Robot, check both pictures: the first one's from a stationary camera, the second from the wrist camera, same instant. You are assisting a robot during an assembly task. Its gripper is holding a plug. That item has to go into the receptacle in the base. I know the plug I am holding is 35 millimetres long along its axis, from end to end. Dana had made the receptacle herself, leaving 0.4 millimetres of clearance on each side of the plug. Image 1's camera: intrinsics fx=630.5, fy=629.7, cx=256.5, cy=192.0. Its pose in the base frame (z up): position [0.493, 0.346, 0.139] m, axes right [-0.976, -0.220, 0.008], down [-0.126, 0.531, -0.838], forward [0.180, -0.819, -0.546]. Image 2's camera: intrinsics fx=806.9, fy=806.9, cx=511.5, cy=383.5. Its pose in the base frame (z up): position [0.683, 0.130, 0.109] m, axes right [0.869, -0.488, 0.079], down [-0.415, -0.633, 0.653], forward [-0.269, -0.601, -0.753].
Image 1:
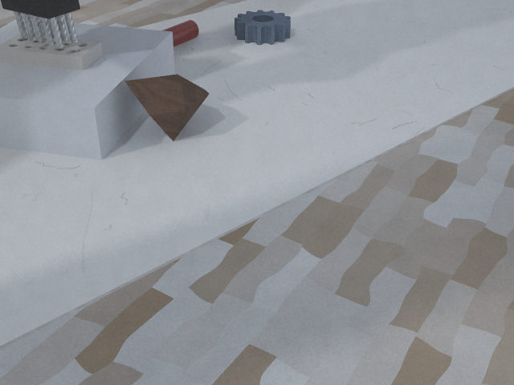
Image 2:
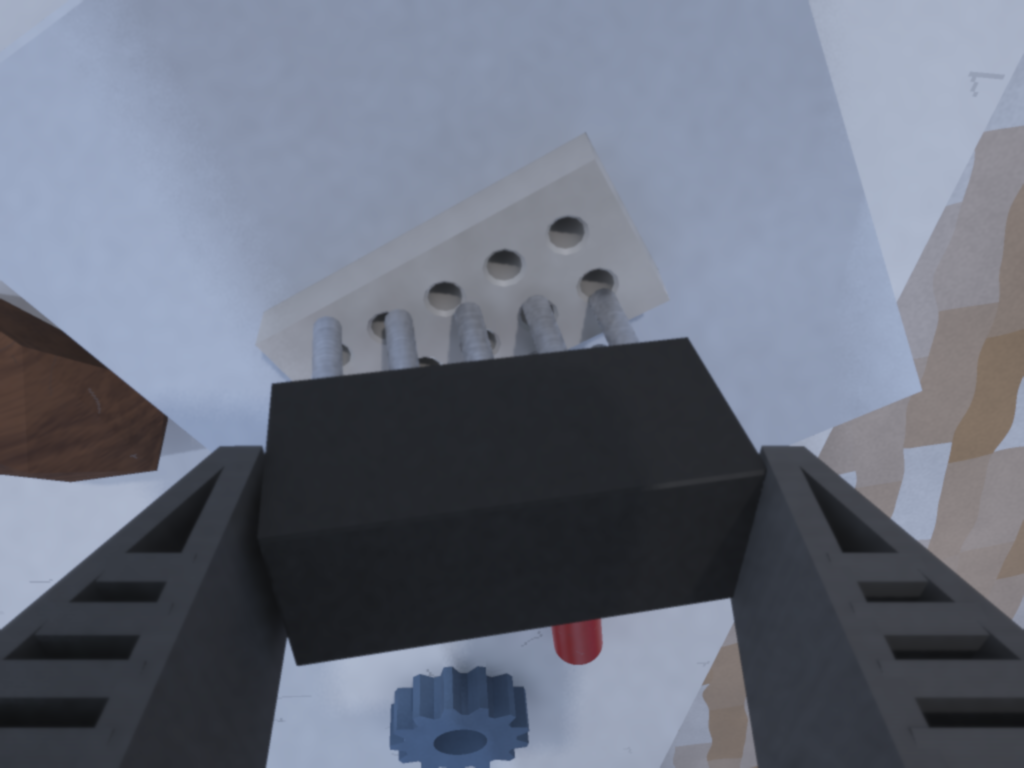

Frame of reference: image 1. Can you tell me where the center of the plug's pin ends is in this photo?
(49, 39)

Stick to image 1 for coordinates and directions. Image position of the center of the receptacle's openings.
(48, 44)

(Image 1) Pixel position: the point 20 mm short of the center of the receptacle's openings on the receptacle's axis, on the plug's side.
(40, 3)

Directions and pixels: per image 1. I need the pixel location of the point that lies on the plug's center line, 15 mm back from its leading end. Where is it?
(40, 8)

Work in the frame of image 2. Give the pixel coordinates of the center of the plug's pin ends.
(469, 341)

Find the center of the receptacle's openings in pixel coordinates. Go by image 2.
(463, 322)

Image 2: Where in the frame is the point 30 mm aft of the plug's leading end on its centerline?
(514, 531)

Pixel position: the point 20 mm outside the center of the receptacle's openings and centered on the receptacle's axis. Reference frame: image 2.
(469, 440)

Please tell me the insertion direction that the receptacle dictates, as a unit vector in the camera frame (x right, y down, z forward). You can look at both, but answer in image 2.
[-0.08, -0.65, 0.75]

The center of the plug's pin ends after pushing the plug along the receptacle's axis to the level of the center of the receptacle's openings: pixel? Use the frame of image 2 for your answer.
(468, 331)

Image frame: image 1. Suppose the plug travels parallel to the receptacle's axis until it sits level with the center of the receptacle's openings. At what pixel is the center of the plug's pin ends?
(49, 43)

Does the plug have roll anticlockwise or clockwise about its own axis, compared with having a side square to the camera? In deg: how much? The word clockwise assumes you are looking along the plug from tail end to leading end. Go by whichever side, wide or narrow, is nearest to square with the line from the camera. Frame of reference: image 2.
clockwise, 9°

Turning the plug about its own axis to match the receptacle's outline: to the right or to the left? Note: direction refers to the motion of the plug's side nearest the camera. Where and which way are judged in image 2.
left

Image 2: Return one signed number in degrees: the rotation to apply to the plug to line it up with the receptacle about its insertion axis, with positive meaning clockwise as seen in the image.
-29

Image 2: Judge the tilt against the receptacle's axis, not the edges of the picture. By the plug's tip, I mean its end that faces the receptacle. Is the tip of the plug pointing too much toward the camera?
No

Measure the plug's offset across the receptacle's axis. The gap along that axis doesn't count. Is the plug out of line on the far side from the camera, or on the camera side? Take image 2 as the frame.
On the far side from the camera, 1.4 mm.

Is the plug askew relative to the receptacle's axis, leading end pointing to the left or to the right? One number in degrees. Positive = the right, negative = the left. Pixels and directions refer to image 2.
-6

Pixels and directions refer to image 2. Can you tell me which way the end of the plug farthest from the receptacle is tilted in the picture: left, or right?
Right
